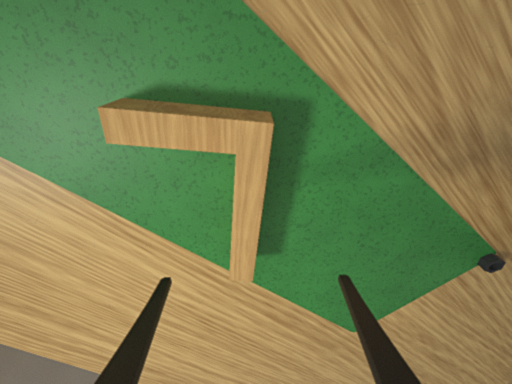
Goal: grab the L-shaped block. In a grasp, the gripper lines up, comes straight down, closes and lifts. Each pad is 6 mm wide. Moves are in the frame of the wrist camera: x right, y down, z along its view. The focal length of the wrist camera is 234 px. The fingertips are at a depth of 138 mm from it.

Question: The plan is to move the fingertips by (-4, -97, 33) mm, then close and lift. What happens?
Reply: A finger hits the L-shaped block on the way in.

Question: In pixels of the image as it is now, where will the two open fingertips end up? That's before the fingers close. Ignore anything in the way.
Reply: (182, 129) and (316, 127)

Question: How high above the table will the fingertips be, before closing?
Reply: 16 mm

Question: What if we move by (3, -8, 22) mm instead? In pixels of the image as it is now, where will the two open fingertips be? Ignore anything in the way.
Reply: (187, 255) and (332, 253)

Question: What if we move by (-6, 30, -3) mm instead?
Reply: (159, 334) and (330, 331)
